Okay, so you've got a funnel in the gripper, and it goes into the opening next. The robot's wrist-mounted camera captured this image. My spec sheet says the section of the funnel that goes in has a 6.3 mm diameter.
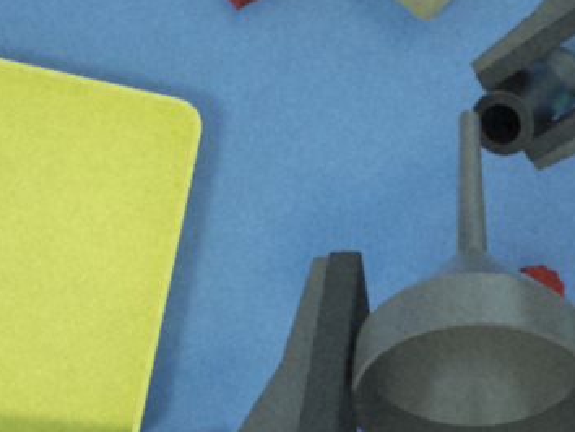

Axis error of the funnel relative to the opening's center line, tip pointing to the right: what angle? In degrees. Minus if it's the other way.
-21

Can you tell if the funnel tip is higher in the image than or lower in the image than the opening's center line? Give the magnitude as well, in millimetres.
higher, 7.7 mm

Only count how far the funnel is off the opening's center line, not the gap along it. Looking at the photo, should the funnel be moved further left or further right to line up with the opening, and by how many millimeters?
Further right, 1.0 mm

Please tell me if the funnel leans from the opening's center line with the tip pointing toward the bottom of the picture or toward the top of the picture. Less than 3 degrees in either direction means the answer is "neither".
up

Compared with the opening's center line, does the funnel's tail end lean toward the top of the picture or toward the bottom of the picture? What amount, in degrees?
down, 17 degrees
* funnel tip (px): [468, 118]
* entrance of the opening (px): [501, 124]
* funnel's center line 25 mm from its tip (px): [470, 182]
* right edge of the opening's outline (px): [521, 126]
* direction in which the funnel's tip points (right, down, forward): [0.02, -0.64, 0.77]
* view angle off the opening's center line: 24 degrees
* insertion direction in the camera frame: [0.39, -0.36, 0.85]
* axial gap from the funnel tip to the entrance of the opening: 22.9 mm
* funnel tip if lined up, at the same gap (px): [471, 149]
